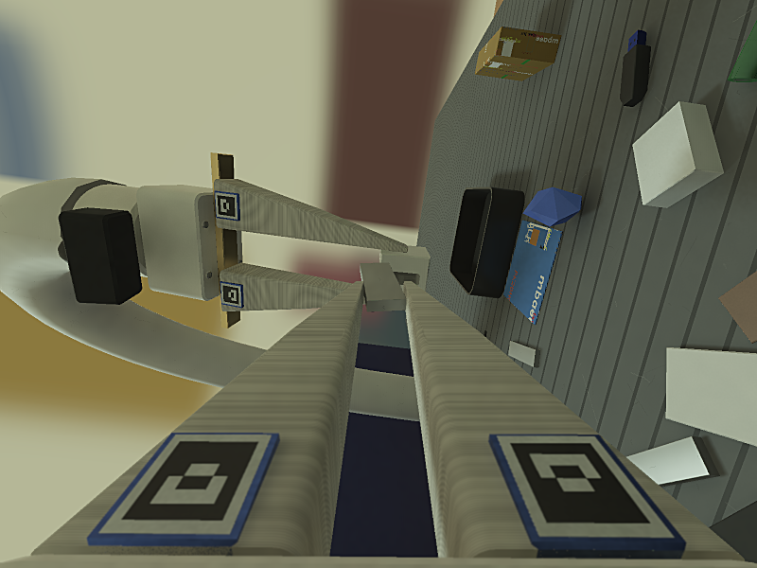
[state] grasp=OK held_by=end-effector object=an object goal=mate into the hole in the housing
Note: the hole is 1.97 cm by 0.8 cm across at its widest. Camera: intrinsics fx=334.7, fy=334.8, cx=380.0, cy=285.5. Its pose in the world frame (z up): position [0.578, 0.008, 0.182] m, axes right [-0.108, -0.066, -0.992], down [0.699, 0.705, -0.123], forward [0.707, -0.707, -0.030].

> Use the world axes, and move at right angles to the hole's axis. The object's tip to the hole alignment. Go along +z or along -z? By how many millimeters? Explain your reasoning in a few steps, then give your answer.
Move right ≈ 16.9 mm, along [-0.16, -0.08, -0.98]
Move farther from the camera ≈ 10.3 mm, along [0.88, 0.43, -0.18]
z: 16.9 × -0.98 + 10.3 × -0.18 = -18.4 mm
So: 18.4 mm -z

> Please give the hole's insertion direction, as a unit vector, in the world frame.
[0.44, -0.90, 0.00]

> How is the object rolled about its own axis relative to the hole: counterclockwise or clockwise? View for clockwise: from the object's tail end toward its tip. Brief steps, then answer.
Across its tip, its midline runs from (359,267) to (388,266)
Matched to the hole, that would run from (360,266) to (388,268)
So it's rolled about 6° counterclockwise
So: counterclockwise

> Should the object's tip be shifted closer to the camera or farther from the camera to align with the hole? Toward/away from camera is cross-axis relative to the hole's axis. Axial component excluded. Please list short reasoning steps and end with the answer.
Tip at (374,267), hole at (403,278)
Gap along the axis ≈ 7.0 mm
Pushed straight in, it lands at (374,263)
Its miss has a component of 16.3 px closer to the camera
Scale that way ≈ 1.58 px/mm
Offset = 16.3 / 1.58 = 10.3 mm
So: farther

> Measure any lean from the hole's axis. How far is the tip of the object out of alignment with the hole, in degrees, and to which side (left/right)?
7 degrees, left

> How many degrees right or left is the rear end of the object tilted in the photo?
7° right.

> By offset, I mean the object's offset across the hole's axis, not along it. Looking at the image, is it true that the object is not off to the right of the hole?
Yes

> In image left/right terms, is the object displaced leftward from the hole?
Yes

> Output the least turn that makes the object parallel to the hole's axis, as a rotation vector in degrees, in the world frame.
[6, 3, -1]

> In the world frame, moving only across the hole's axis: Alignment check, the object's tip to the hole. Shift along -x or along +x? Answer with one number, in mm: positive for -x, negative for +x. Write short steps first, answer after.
Move right ≈ 16.9 mm, along [-0.16, -0.08, -0.98]
Move farther from the camera ≈ 10.3 mm, along [0.88, 0.43, -0.18]
x: 16.9 × -0.16 + 10.3 × 0.88 = 6.4 mm
So: -6.4

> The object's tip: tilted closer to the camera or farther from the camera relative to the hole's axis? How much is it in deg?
1 degree closer

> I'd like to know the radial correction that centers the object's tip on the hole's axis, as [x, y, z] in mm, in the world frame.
[6.4, 3.0, -18.5]
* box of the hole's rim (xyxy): [386, 270, 420, 286]
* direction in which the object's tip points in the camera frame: [-0.11, -0.33, 0.94]
